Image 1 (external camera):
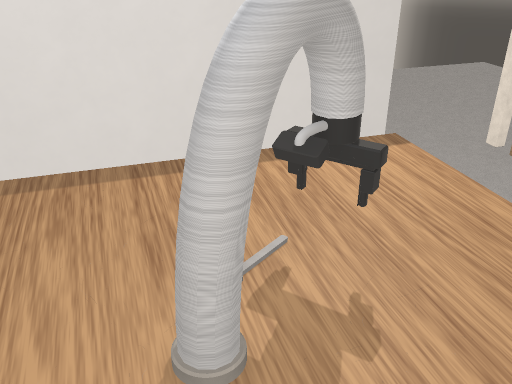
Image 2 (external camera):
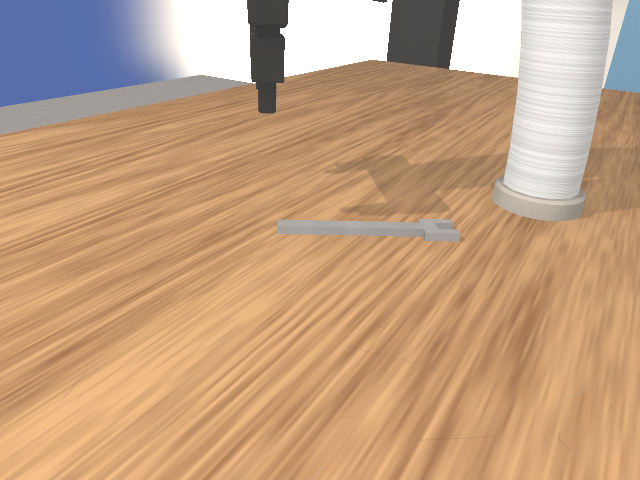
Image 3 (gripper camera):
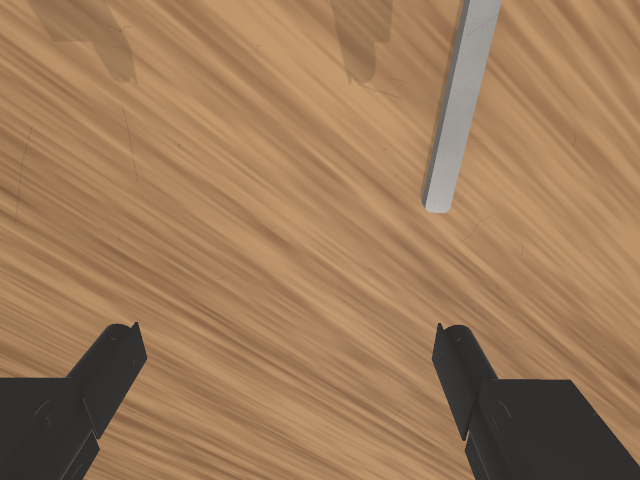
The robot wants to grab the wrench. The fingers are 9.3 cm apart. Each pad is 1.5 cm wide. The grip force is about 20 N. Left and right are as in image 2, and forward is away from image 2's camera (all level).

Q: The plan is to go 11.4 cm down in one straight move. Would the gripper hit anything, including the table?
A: Yes
